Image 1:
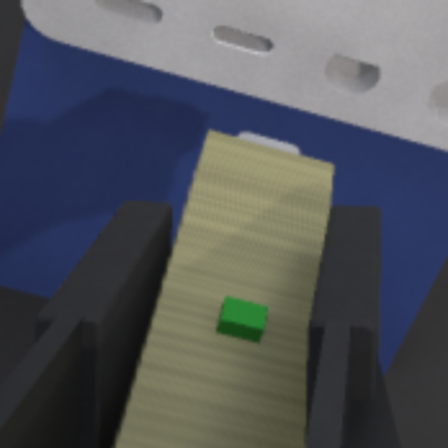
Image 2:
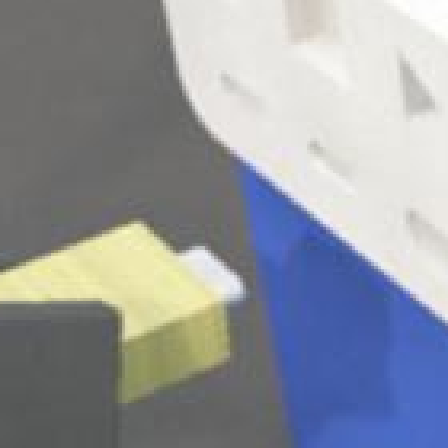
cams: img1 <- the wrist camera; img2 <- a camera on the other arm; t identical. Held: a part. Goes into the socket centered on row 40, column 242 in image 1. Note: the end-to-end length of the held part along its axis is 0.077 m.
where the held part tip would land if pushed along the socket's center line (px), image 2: (371,198)
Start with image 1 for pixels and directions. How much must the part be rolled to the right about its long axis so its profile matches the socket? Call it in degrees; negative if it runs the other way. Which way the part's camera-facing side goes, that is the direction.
0
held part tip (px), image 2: (221,273)
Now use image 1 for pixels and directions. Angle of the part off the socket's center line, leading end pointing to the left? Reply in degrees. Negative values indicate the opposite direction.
0
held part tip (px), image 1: (267,146)
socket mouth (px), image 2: (333,167)
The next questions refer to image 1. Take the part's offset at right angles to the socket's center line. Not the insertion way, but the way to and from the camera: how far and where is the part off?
1.2 mm too far from the camera
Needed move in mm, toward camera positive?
1.2 mm
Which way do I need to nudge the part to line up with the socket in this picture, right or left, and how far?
Left, 9.8 mm
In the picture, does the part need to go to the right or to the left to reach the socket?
It needs to go to the left.
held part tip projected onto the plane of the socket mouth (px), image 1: (286,54)
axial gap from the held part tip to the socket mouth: 2.61 cm
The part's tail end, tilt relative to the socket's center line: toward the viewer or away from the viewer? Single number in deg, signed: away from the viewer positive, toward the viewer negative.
-5
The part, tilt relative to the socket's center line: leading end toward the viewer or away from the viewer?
away
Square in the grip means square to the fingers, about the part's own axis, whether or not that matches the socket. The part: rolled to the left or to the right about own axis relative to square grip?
right
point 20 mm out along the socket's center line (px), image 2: (221,222)
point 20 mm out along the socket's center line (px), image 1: (224,107)
